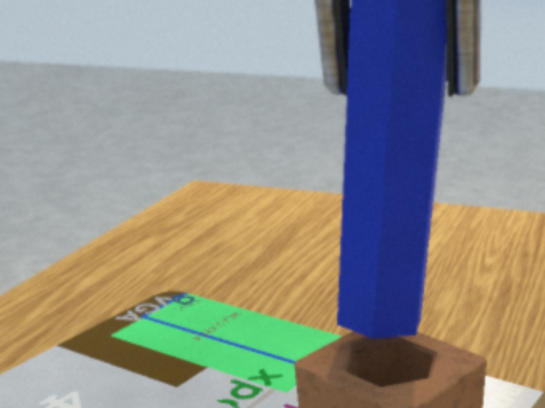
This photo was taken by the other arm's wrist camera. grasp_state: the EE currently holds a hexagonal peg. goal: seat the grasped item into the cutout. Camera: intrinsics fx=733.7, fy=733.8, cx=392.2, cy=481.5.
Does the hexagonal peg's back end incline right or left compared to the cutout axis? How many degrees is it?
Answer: right, 5°
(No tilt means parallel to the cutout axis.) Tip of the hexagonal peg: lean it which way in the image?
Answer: Right
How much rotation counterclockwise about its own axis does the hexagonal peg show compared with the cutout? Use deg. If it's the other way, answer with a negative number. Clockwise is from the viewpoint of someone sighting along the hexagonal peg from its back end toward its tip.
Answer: 2
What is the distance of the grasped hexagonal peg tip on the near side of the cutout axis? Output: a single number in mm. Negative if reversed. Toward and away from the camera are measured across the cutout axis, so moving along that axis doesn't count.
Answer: -11.4
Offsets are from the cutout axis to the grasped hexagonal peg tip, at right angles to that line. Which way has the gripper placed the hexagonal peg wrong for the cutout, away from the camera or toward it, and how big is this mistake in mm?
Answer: Away from the camera, 11.4 mm.
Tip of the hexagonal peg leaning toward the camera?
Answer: Yes
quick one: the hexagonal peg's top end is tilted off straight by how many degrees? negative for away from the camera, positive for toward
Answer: -6°
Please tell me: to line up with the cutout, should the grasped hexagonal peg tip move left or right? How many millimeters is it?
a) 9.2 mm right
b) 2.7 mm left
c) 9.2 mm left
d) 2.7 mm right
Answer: d
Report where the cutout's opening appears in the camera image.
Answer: (390, 360)
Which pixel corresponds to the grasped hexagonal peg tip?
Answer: (379, 322)
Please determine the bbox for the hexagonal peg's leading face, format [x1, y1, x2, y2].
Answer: [338, 307, 420, 338]
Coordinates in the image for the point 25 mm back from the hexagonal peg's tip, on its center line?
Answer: (387, 225)
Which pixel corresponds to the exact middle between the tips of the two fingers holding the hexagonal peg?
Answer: (400, 92)
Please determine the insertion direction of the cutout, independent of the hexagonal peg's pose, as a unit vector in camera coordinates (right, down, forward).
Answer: [0.01, 0.78, 0.63]
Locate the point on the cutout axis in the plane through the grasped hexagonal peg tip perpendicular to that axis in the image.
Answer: (390, 342)
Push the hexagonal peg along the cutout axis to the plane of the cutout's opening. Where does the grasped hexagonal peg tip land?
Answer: (380, 340)
